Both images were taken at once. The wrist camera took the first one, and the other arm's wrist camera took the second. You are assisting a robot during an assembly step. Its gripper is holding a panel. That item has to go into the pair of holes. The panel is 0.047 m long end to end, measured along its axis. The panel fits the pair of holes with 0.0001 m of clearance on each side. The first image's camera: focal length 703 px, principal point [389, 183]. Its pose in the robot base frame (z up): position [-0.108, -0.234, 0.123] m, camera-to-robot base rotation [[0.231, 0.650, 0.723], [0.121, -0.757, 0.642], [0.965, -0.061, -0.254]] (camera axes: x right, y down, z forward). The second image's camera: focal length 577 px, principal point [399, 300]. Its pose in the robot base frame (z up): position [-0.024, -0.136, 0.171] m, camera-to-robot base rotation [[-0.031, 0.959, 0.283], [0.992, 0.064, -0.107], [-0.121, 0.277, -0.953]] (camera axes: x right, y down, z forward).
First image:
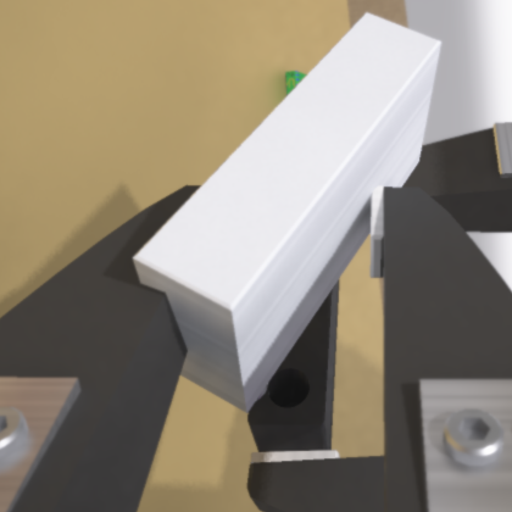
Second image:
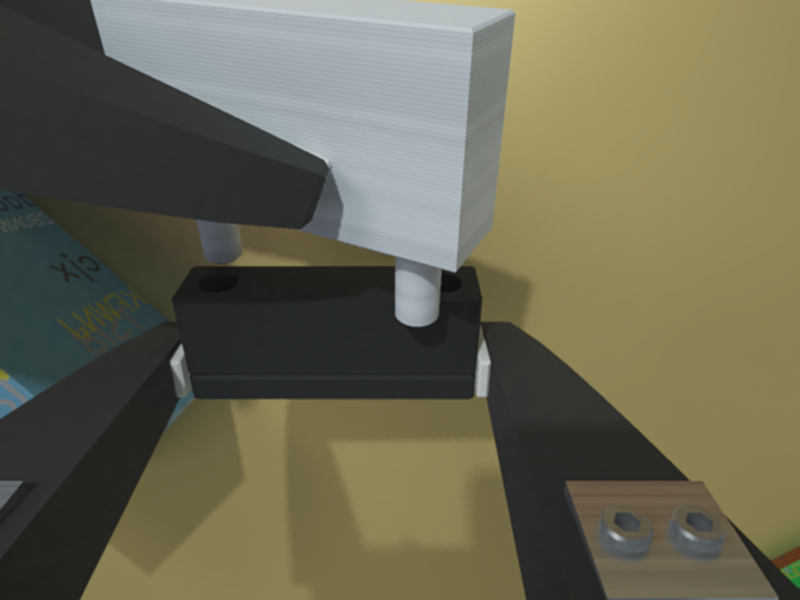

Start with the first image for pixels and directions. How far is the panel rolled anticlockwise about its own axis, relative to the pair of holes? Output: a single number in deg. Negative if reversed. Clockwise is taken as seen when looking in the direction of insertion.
-27

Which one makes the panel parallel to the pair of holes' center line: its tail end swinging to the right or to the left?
Left

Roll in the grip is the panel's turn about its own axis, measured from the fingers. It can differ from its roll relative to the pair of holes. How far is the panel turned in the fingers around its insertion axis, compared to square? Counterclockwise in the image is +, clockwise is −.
-27°

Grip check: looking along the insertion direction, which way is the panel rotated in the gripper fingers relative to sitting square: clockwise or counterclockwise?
Clockwise

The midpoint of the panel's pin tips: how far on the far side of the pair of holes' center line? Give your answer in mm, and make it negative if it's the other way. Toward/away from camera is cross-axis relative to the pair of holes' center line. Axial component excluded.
-3

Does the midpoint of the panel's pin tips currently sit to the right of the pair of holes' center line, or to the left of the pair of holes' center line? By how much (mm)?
2 mm right

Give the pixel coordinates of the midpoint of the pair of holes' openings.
[298, 287]

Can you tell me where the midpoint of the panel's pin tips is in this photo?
[309, 296]

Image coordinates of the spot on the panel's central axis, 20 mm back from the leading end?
[310, 237]

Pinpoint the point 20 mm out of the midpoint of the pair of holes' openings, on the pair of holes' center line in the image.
[289, 228]

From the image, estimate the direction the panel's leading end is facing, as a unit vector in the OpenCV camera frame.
[-0.09, 0.65, 0.76]

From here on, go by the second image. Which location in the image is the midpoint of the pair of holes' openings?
[330, 282]

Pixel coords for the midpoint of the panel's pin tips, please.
[313, 283]

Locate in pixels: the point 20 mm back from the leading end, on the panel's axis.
[303, 181]

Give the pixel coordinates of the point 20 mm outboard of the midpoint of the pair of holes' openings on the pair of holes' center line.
[323, 180]

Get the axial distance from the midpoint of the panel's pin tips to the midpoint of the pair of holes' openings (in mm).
1

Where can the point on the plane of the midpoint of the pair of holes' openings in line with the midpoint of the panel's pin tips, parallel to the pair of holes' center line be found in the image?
[313, 289]

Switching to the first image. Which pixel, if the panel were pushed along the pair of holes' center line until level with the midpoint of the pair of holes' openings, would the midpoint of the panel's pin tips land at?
[309, 299]
